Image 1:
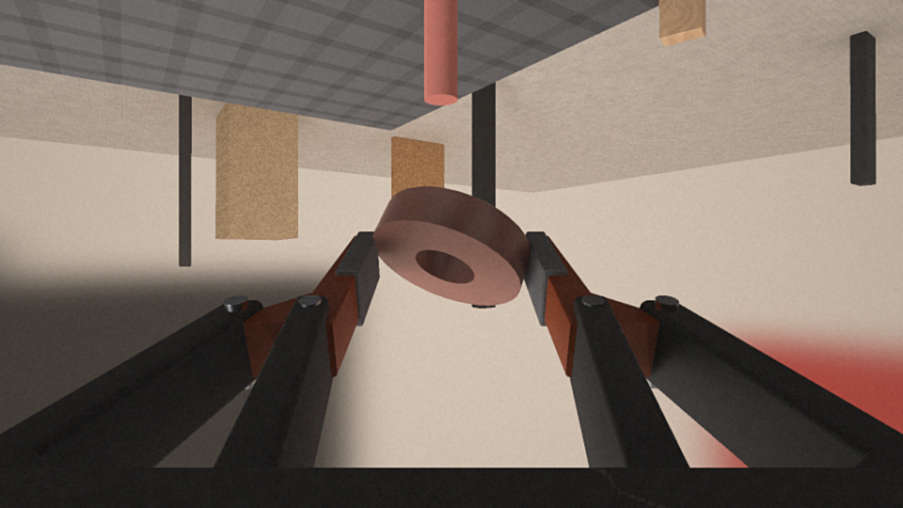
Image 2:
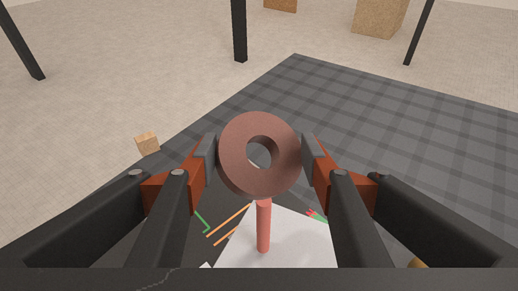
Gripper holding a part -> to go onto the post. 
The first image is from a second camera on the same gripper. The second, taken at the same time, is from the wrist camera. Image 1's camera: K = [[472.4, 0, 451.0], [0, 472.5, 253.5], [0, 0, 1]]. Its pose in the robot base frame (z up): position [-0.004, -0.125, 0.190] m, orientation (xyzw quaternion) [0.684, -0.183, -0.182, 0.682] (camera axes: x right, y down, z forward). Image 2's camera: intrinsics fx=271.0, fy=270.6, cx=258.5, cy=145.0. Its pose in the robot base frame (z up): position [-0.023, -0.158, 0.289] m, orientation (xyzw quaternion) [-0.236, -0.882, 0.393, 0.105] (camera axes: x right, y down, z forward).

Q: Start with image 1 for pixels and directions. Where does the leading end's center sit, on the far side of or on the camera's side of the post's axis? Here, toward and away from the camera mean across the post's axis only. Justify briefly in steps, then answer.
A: Image 1: leading end at (457, 235), post at (440, 100)
Image 2: leading end at (255, 158), post at (263, 200)
Let g be the gap along the axis, d the offset away from image 1's camera, and s the offset to the right in image 1
s ≈ 5.2 mm
In image 1 it looks 39.3 mm out along the axis: 0.95 g + 0.31 d - 0.01 s = 39.3
In image 2 it looks 22.8 mm out along the axis: 0.6 g + 0.8 d - 0.02 s = 22.8
Solving: g = 42.5 mm, d = -3.2 mm
Answer: Camera's side
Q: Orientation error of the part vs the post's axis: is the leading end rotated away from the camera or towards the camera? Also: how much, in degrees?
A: Away, 28°
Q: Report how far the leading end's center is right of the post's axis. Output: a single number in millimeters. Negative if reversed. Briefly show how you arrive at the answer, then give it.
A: Leading end at (457, 235), post at (440, 100)
Gap along the axis ≈ 42.3 mm
Pushed straight on, it lands at (457, 96)
Its miss has a component of 16.6 px right
Scale that way ≈ 3.23 px/mm
Offset = 16.6 / 3.23 = 5.1 mm
Answer: 5.1
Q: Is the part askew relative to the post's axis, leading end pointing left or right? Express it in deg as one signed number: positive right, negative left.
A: 19
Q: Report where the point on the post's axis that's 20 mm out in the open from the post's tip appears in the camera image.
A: (440, 163)
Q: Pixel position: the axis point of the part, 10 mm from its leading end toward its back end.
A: (446, 262)
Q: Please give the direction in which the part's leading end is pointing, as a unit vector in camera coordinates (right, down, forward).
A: [0.33, -0.83, 0.45]
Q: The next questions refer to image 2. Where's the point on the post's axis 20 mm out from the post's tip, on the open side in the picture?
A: (264, 180)
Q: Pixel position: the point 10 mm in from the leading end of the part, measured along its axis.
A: (261, 152)
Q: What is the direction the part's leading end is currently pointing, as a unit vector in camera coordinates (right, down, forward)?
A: [-0.33, 0.32, 0.89]
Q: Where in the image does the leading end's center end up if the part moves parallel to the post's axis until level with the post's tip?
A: (256, 204)
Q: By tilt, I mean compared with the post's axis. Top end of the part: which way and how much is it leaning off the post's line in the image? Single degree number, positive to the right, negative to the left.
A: 19°
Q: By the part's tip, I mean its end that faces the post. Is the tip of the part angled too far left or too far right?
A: Too far left
